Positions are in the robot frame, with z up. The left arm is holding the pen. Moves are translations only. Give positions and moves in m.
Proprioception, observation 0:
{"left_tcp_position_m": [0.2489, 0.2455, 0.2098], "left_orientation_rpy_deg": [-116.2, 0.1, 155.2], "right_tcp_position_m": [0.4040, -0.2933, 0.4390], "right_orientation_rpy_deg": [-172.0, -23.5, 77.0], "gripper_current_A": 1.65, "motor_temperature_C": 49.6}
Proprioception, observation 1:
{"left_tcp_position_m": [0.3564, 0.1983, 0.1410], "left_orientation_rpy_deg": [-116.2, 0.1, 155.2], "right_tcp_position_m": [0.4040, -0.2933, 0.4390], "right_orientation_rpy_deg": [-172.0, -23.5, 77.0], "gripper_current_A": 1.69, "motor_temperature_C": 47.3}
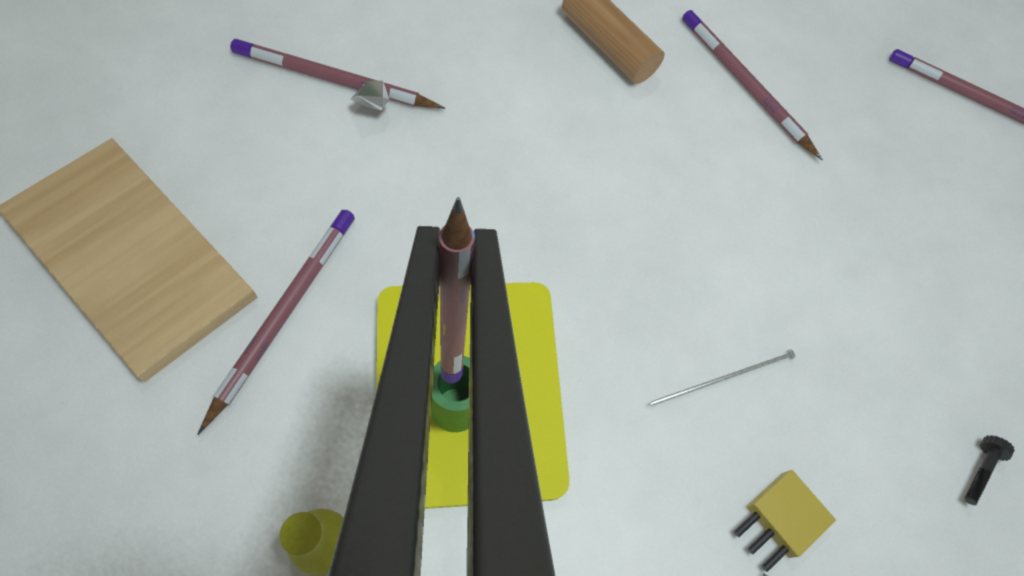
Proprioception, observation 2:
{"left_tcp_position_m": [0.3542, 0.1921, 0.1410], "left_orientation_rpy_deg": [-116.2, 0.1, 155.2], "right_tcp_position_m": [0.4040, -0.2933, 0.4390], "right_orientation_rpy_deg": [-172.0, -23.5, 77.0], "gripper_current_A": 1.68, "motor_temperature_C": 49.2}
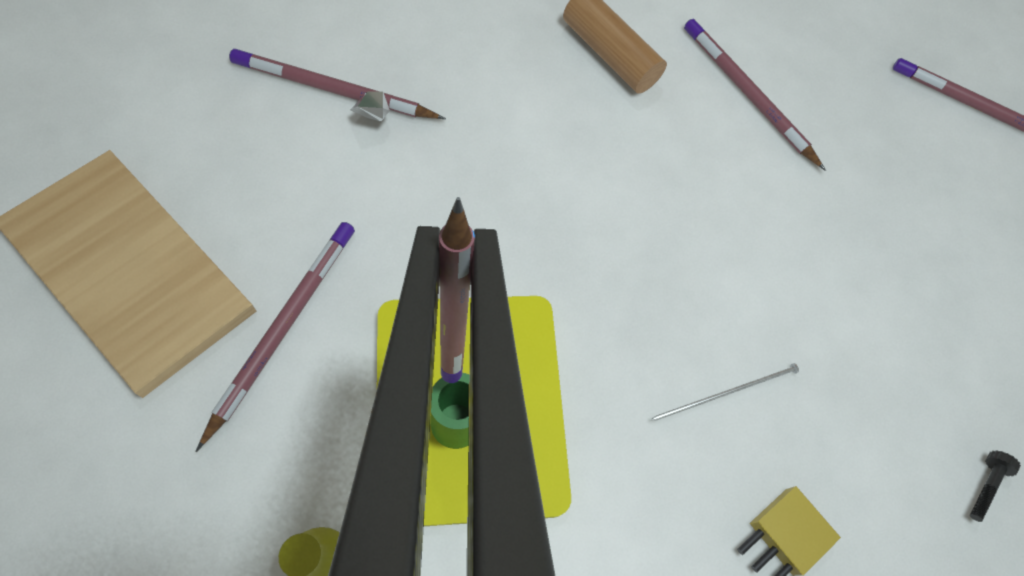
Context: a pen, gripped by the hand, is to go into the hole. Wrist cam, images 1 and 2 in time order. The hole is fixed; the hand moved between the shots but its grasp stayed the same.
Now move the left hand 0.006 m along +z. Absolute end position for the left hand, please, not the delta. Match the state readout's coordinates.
[0.3542, 0.1921, 0.1470]
